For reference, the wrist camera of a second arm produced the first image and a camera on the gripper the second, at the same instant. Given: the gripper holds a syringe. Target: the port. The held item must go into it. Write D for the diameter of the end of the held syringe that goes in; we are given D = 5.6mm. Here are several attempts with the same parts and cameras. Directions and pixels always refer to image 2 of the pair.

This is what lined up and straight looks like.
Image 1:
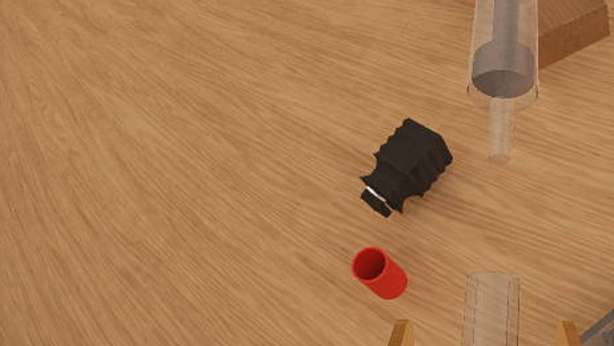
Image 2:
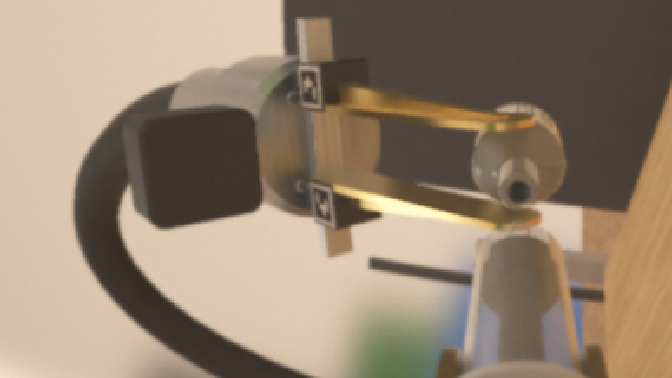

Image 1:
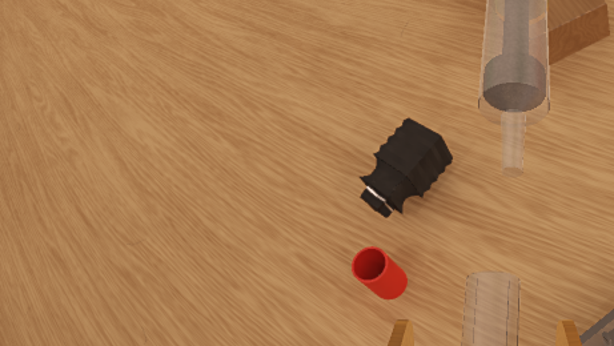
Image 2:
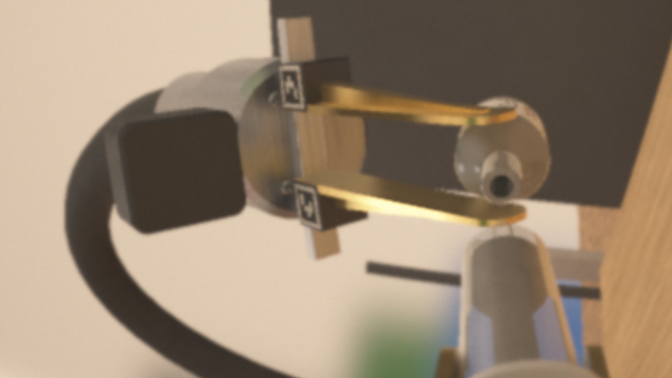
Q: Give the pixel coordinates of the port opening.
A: (501, 186)
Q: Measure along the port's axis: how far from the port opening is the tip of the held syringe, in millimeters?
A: 23.4 mm

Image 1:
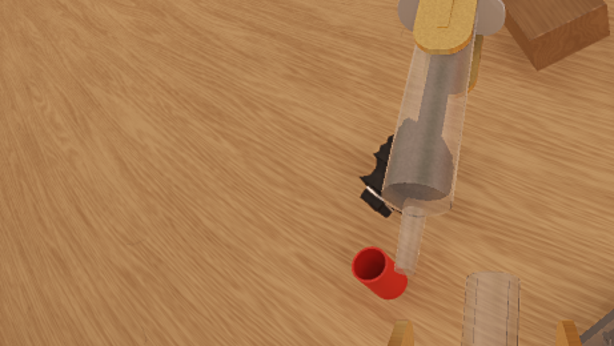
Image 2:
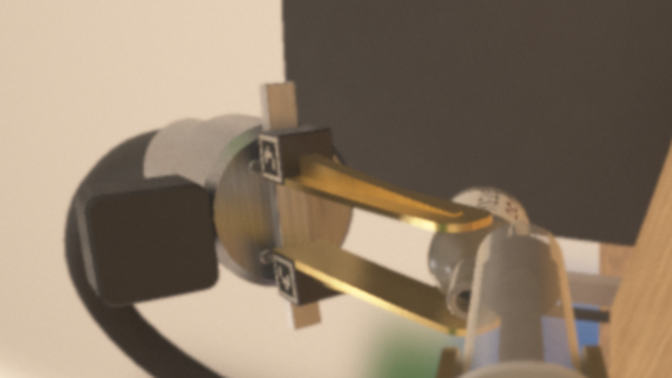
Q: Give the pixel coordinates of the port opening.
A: (468, 301)
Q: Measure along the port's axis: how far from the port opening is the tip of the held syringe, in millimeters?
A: 4.4 mm

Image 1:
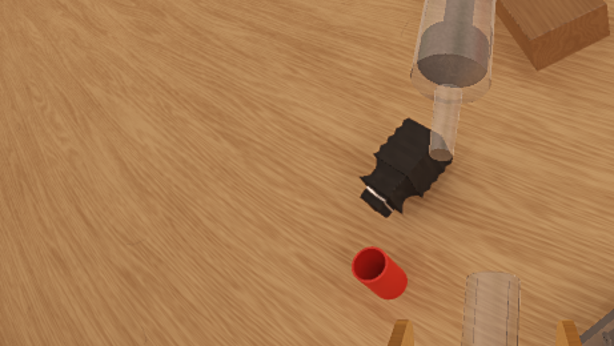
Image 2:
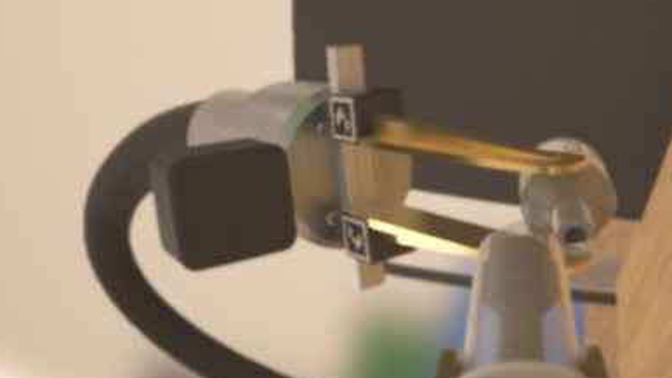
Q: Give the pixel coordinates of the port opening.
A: (575, 237)
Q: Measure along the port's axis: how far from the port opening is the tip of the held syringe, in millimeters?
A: 19.1 mm
